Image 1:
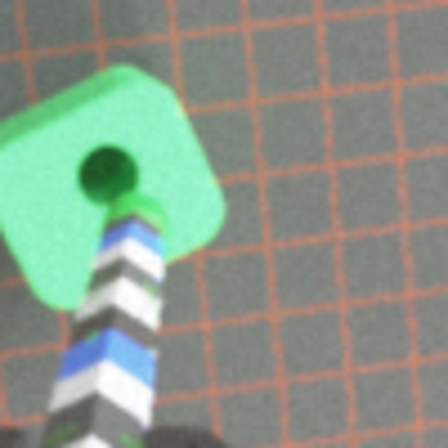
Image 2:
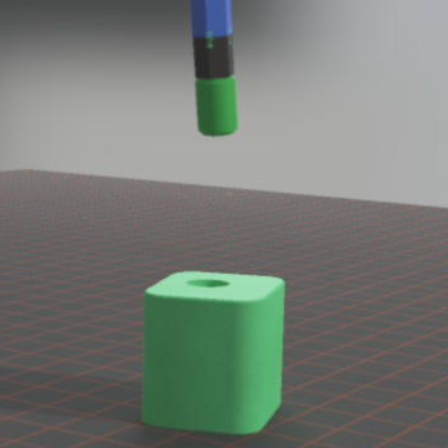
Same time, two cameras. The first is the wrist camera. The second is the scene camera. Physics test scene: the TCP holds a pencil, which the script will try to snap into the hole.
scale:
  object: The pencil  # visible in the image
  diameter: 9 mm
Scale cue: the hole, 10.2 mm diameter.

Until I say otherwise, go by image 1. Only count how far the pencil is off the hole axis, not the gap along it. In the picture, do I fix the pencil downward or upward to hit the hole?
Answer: Fix it upward in the picture.
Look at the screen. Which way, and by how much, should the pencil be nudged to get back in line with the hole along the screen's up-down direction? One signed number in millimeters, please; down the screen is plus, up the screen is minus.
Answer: -2.0 mm
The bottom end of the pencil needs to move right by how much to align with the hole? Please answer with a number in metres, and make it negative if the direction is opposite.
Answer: 0.0001
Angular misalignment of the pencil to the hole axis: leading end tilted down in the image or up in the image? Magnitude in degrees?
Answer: Up, 1 degree
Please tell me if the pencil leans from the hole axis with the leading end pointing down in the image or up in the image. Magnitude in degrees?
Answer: Up, 1 degree
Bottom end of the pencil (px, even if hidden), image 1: x=135, y=224
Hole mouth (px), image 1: x=108, y=176
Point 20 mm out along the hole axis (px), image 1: x=123, y=194
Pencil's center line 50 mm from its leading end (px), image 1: x=119, y=315
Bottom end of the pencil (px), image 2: x=218, y=133
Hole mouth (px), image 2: x=208, y=283
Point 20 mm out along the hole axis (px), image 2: x=210, y=196
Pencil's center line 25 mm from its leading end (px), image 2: x=211, y=19
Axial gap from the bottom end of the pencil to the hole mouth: 0.0343 m
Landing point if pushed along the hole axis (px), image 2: x=214, y=284
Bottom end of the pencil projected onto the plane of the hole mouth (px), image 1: x=108, y=189
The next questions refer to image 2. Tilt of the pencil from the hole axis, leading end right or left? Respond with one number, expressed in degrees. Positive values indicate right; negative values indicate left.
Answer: 5
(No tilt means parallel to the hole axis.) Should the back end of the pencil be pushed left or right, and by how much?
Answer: Right, 5°
